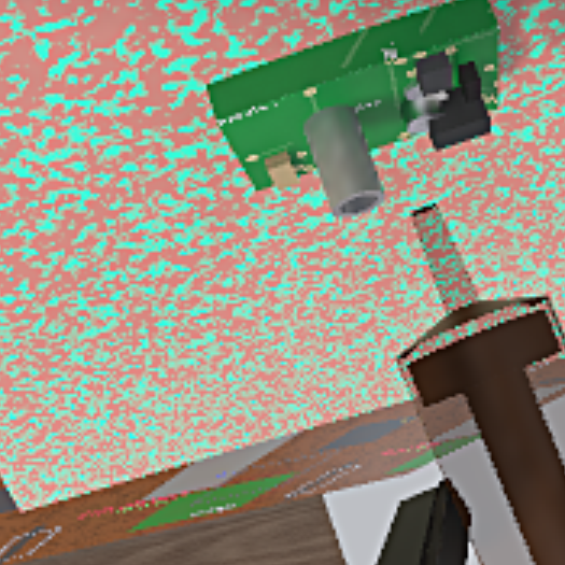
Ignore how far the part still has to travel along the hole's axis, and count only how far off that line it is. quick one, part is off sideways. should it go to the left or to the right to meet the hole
to the left
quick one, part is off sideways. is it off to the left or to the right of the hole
to the right
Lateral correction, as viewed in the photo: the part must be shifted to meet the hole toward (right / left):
Left
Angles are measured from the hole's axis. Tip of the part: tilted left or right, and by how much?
Left by 2°
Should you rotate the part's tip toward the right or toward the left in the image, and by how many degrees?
Toward the right, 2°
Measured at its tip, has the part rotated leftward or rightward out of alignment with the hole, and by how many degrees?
Leftward, 2°
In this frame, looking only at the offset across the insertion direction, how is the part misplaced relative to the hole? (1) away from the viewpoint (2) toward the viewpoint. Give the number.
2
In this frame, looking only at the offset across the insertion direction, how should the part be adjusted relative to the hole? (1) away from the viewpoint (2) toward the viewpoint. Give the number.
1
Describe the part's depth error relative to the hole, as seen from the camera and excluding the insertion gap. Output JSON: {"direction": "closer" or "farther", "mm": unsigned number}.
{"direction": "closer", "mm": 14.6}
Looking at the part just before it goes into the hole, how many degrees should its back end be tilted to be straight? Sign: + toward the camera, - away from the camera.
+9°
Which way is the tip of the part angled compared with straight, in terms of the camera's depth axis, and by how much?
Toward the camera, 9°
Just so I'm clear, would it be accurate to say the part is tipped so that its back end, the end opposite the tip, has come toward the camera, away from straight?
No
